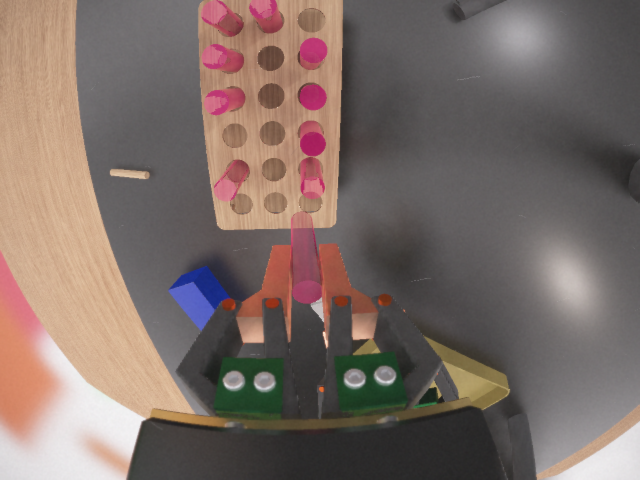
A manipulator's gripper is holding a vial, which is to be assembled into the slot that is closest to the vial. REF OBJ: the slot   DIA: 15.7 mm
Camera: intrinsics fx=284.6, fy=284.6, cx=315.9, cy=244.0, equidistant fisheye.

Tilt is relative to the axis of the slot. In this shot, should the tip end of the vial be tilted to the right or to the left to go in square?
It should be tilted to the right.

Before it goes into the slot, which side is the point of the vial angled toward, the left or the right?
It's angled toward the left.

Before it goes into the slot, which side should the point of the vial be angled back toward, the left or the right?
It should be angled back toward the right.

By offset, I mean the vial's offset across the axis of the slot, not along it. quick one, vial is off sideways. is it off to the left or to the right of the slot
to the left

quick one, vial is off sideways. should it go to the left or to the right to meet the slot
to the right
